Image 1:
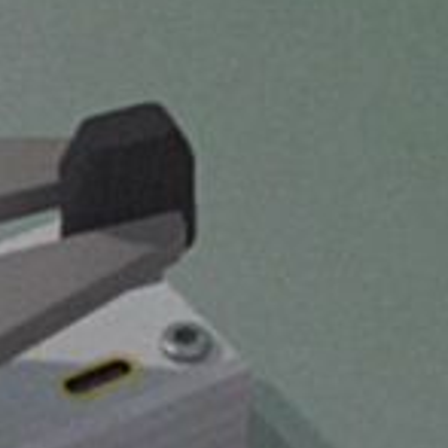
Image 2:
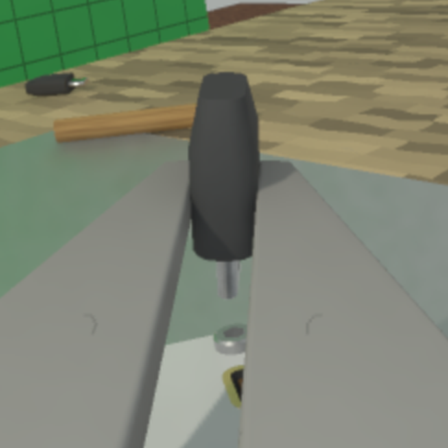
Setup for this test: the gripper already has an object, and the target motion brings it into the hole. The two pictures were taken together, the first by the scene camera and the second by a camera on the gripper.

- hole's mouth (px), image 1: (97, 376)
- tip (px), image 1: (130, 283)
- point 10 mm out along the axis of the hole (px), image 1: (100, 311)
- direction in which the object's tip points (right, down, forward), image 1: [0.03, 0.66, 0.75]
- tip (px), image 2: (229, 283)
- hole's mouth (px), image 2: (245, 386)
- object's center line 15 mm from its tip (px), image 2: (226, 174)
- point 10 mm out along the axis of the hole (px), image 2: (236, 315)
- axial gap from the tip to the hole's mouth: 12.7 mm
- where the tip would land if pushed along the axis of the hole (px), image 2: (241, 371)
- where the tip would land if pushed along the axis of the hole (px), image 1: (125, 366)
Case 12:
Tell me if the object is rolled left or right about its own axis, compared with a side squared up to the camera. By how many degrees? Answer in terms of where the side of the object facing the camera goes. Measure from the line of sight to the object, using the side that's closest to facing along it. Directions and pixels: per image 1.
17° right
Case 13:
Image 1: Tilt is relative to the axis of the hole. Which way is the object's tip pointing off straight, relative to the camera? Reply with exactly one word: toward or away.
away
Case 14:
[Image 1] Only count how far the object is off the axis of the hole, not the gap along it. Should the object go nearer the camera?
Yes
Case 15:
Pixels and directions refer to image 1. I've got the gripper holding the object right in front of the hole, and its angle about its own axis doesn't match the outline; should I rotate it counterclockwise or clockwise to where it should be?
Rotate it 15° counterclockwise.
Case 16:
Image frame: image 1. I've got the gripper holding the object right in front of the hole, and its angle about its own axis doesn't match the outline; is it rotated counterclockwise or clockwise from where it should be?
It's rotated 15° clockwise from where it should be.
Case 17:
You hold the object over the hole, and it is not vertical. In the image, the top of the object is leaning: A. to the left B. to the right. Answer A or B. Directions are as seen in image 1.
A
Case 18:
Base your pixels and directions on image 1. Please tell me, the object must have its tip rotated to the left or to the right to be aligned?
To the left.
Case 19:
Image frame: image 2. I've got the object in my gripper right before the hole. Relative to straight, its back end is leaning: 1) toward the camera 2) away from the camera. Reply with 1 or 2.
1
